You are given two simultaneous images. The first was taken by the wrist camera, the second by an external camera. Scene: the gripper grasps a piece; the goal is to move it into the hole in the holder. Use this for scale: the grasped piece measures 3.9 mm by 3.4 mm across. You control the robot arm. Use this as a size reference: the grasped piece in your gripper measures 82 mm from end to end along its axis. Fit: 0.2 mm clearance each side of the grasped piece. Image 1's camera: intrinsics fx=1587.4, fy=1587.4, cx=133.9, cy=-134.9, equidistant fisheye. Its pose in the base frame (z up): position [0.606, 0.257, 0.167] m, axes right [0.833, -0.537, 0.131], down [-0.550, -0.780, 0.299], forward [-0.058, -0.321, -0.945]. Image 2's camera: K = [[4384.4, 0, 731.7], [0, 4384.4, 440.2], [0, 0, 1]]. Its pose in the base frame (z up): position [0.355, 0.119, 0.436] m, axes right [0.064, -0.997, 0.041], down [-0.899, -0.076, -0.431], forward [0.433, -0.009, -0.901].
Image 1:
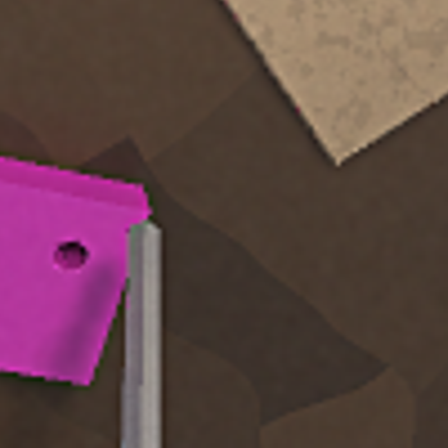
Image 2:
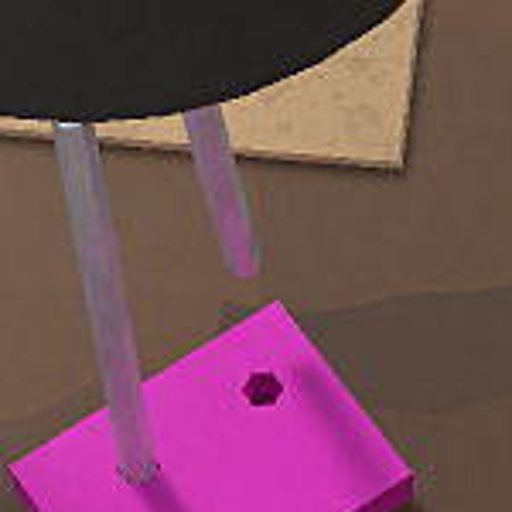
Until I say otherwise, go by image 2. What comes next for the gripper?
Swing the piece's rear end 3 degrees right and 9 degrees farther from the camera, pivoting on its tip. Twist it 14 degrees clockwise, as seen from its rear end. Shift the piece 11.0 mm closer to the camera. Then guide it straight in.
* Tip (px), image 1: [143, 233]
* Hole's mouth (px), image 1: [71, 256]
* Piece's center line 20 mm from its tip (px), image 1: [142, 346]
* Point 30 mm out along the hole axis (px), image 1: [99, 407]
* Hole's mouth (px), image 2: [263, 388]
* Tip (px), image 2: [243, 262]
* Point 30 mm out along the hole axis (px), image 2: [246, 259]
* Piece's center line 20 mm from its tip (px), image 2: [226, 200]
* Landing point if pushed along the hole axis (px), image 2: [248, 300]
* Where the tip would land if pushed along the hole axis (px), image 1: [133, 194]

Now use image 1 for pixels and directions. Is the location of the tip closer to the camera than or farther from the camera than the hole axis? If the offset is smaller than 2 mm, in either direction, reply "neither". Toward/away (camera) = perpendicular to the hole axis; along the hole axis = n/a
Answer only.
Closer

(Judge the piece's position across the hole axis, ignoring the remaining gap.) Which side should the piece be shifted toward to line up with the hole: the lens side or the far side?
the far side
